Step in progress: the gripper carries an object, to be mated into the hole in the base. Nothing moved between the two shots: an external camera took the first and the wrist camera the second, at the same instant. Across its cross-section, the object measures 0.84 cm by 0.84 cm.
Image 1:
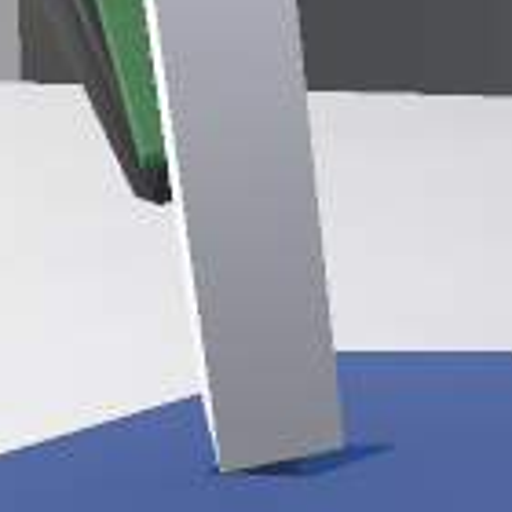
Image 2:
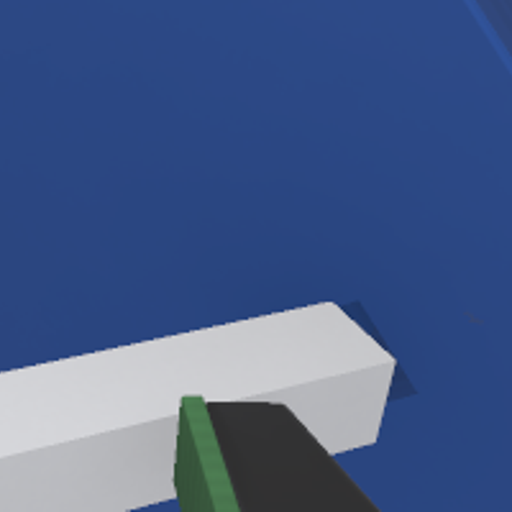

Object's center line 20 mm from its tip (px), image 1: [243, 198]
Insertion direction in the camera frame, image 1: [0.11, 0.99, 0.07]
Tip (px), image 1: [271, 420]
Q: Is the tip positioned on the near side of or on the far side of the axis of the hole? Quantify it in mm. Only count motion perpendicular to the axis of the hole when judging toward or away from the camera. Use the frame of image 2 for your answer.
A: 1.9 mm to the near side
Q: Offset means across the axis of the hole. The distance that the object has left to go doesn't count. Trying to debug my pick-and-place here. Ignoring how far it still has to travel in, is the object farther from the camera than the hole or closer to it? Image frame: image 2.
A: Closer
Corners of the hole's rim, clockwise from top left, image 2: [270, 329], [358, 300], [418, 393], [327, 418]
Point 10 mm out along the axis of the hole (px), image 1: [286, 312]
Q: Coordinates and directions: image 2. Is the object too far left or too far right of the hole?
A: right
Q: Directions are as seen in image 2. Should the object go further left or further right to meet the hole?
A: left
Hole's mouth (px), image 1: [303, 458]
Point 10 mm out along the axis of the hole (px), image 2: [307, 427]
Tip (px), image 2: [355, 370]
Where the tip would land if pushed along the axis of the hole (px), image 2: [364, 353]
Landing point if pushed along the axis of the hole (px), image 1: [276, 458]
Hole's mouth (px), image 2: [342, 360]
